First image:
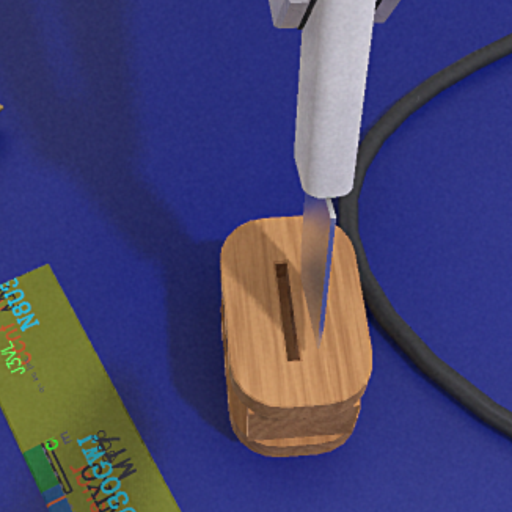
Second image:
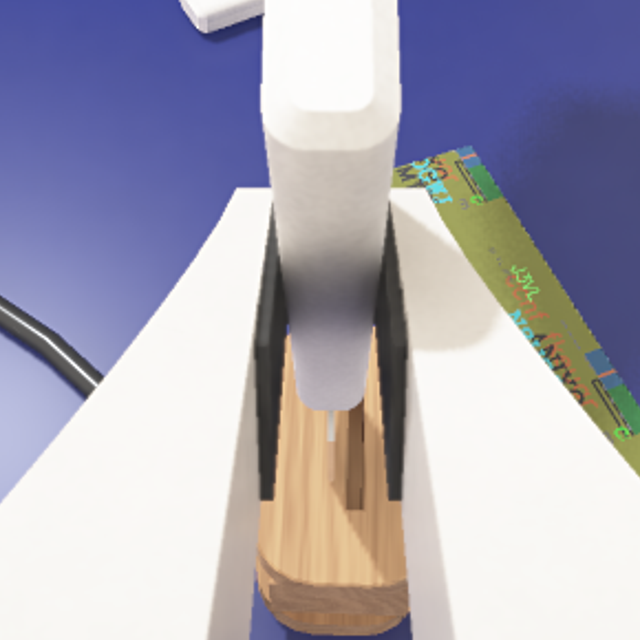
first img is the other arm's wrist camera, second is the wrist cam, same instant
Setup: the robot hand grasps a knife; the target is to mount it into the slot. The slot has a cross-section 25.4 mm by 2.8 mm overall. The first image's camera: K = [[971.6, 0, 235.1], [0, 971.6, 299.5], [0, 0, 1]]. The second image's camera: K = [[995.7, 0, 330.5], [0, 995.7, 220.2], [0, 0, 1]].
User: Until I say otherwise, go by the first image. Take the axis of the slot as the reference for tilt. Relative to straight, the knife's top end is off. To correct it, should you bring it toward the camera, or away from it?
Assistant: toward
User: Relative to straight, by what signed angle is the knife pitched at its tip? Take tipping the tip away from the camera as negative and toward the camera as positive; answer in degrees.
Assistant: +13°
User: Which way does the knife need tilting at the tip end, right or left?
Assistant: Left
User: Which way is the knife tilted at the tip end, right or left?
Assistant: Right
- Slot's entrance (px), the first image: (287, 309)
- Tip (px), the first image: (309, 311)
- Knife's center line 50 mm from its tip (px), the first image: (326, 130)
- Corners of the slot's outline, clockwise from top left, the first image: (275, 262), (287, 261), (300, 359), (287, 360)
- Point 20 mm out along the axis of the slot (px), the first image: (292, 262)
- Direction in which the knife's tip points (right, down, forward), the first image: [-0.01, 0.68, 0.73]
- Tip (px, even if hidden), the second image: (331, 419)
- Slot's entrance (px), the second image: (355, 439)
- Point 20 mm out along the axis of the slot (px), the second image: (361, 387)
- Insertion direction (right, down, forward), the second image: [-0.03, 0.60, 0.80]
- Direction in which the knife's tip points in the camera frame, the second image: [0.00, 0.41, 0.91]
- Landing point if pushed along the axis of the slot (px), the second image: (330, 426)
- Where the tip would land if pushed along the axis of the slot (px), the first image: (308, 317)
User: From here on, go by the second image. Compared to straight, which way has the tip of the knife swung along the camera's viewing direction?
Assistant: Away from the camera
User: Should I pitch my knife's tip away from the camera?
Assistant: No.
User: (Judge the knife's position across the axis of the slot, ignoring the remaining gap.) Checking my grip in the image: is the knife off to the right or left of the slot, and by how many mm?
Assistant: Left, 5 mm
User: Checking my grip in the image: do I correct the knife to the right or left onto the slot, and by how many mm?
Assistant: Right, 5 mm
